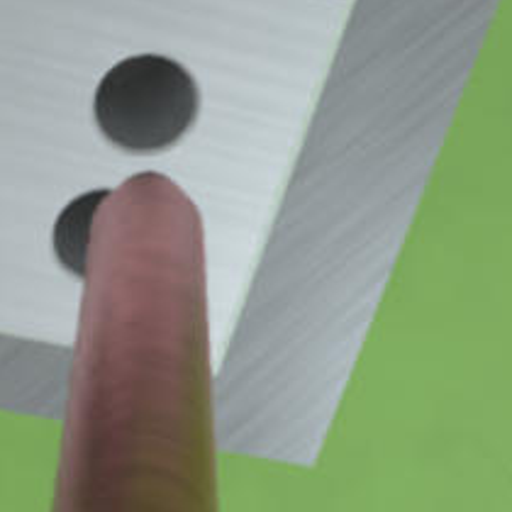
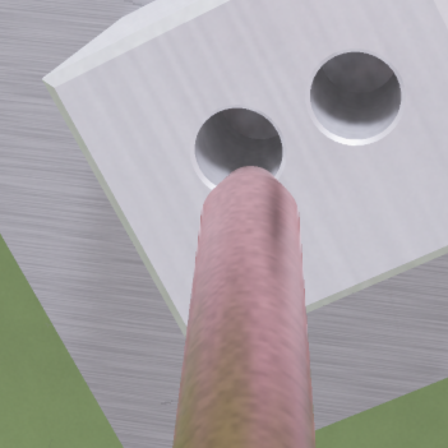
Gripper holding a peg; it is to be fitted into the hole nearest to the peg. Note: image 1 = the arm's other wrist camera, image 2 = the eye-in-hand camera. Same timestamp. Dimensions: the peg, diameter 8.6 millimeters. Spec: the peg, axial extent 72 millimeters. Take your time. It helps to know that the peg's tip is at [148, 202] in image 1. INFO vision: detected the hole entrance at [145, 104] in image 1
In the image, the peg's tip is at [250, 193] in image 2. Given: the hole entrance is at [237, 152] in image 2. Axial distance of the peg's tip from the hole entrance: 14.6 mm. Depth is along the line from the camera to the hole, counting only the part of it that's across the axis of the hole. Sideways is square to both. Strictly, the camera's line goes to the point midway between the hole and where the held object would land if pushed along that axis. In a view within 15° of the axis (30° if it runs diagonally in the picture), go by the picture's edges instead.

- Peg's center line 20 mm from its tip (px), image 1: [142, 338]
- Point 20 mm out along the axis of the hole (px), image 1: [179, 198]
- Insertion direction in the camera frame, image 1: [-0.15, -0.31, 0.94]
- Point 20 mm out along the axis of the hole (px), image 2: [207, 222]
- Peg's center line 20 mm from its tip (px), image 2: [247, 313]
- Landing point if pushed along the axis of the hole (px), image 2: [267, 145]
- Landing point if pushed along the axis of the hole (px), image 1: [128, 133]
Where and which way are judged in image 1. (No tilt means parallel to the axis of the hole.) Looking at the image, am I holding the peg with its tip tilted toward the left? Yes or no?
No
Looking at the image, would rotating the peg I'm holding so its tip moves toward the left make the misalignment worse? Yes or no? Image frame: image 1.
No
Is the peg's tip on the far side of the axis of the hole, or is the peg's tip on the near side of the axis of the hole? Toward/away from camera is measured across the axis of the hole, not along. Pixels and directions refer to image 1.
Far side
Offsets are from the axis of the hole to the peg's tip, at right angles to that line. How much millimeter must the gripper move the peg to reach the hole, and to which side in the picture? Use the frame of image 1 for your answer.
2.3 mm to the right
